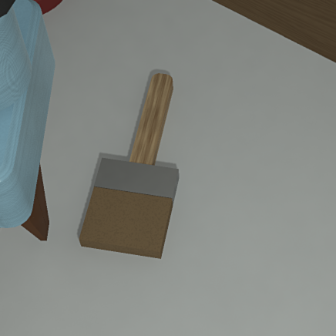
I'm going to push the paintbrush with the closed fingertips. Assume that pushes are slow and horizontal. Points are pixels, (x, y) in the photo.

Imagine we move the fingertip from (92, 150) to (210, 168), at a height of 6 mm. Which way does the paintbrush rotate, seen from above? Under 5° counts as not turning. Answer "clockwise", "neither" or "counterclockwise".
clockwise
